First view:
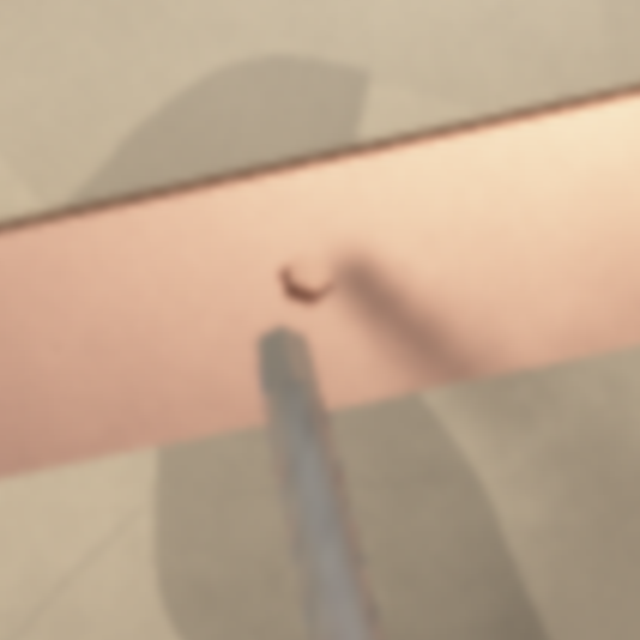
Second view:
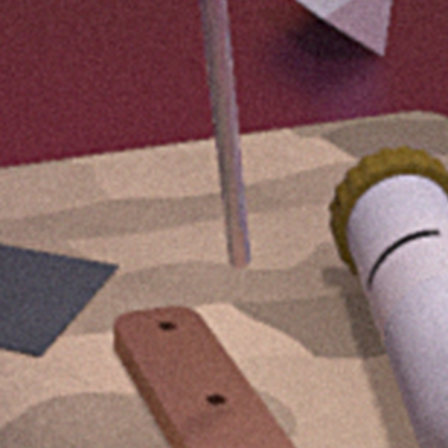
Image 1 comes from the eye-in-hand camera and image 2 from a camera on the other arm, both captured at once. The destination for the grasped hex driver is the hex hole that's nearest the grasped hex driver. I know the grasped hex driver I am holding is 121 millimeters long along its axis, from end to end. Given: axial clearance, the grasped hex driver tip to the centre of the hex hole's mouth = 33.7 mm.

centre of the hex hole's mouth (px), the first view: (305, 279)
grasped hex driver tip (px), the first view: (281, 349)
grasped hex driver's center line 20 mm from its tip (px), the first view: (308, 472)
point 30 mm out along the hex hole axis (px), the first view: (266, 369)
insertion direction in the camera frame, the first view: [-0.01, -0.27, 0.96]
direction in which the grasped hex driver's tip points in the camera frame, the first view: [-0.21, -0.44, 0.87]
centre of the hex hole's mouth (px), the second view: (216, 399)
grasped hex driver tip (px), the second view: (240, 262)
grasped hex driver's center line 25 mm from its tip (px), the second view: (229, 158)
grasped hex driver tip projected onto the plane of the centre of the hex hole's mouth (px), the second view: (228, 403)
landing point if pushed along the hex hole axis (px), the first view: (323, 251)
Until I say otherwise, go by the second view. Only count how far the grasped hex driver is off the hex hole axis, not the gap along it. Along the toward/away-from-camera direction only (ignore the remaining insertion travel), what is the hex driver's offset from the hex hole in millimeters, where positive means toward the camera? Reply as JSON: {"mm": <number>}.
{"mm": 1.2}
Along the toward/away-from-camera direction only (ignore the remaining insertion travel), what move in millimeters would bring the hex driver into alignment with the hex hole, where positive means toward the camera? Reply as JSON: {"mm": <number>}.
{"mm": -1.2}
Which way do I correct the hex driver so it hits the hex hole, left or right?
left
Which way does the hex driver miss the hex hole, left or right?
right
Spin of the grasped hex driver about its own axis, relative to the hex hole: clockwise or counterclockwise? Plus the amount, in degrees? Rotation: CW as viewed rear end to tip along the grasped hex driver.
Unclear from this view: somewhere between 24.0° clockwise and 5.0° counterclockwise. I'd look again from closer, or from another side.
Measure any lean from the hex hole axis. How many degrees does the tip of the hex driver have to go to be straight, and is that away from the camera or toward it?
13.5°, toward the camera
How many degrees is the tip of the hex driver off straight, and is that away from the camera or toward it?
13.5°, away from the camera
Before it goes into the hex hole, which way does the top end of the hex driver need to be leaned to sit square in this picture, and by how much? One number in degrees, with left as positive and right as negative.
-8.7°
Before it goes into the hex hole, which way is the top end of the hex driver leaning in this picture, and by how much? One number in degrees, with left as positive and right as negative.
8.7°
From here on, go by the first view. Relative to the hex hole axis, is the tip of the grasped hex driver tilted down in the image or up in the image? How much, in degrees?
10.9° up
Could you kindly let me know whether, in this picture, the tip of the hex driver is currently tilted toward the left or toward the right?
The tip is tilted toward the left.
